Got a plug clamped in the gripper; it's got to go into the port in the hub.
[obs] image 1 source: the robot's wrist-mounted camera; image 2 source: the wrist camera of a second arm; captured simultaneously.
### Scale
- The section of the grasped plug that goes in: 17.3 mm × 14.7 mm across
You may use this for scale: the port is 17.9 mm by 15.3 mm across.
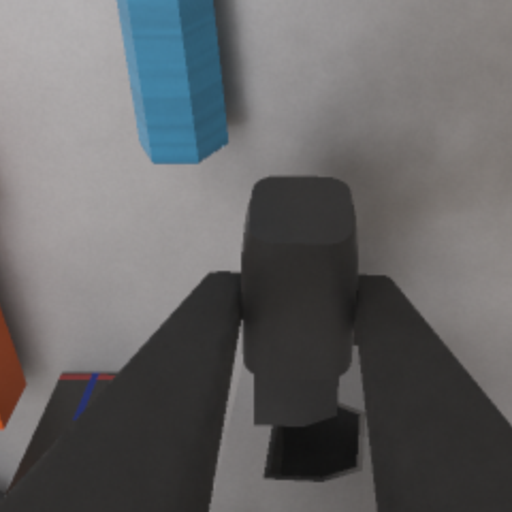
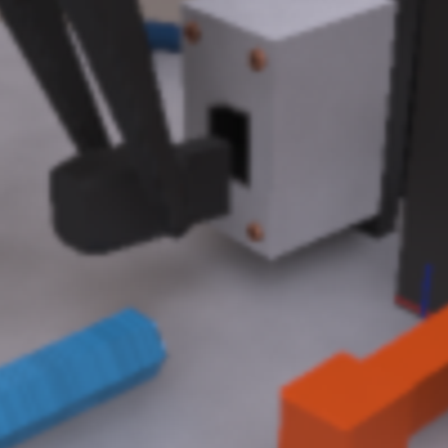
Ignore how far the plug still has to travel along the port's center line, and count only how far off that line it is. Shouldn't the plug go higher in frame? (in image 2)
Yes
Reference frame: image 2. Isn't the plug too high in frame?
No
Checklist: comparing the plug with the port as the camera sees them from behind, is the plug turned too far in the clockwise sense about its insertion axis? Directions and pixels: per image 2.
No
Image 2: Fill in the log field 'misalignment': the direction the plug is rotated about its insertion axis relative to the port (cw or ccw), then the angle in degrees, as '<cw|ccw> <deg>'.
ccw 5
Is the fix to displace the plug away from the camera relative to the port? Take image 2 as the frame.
Yes
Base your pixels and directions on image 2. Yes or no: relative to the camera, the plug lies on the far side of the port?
No
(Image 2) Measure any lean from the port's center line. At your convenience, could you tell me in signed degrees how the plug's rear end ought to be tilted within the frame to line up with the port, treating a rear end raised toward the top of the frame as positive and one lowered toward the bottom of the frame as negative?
-5°
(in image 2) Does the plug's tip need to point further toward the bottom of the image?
No
